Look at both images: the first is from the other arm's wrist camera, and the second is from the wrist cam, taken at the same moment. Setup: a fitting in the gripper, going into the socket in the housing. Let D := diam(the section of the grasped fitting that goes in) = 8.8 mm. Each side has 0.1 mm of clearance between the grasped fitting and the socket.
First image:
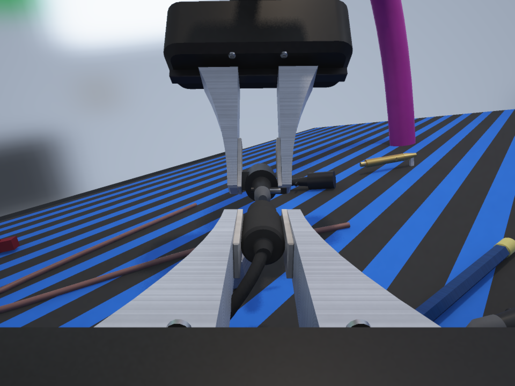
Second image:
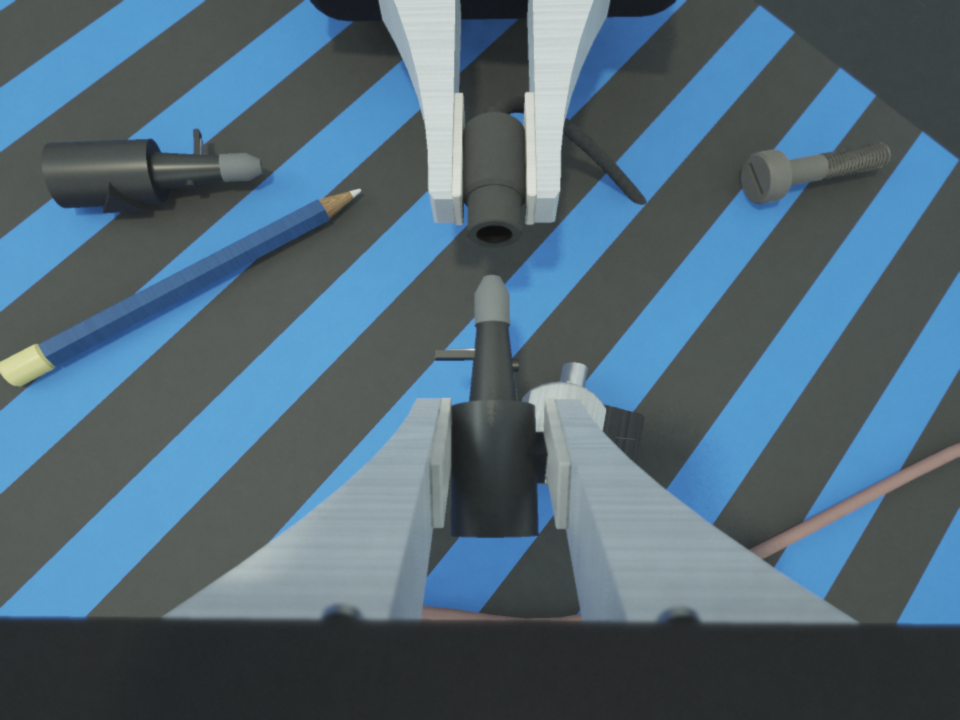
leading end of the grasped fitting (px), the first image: [262, 199]
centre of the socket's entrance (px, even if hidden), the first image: [261, 213]
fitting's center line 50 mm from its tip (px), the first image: [260, 180]
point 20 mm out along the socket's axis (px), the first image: [261, 199]
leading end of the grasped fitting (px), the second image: [491, 278]
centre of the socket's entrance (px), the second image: [494, 234]
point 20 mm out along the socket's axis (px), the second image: [494, 305]
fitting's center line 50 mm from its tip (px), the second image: [494, 481]
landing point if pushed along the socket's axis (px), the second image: [491, 230]
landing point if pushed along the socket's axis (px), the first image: [263, 209]

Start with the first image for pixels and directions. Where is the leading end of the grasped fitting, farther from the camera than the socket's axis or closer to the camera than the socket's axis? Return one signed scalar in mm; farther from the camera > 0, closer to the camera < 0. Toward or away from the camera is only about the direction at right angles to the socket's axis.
-2.2

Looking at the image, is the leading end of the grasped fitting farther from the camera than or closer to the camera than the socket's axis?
closer

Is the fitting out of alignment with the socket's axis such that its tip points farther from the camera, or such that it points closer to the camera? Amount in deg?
closer, 6°

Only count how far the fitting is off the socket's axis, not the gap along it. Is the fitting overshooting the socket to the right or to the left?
right

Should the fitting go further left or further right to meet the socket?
left

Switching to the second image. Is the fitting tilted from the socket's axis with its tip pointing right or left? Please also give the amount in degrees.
left, 1°

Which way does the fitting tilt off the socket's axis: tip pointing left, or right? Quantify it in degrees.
left, 1°
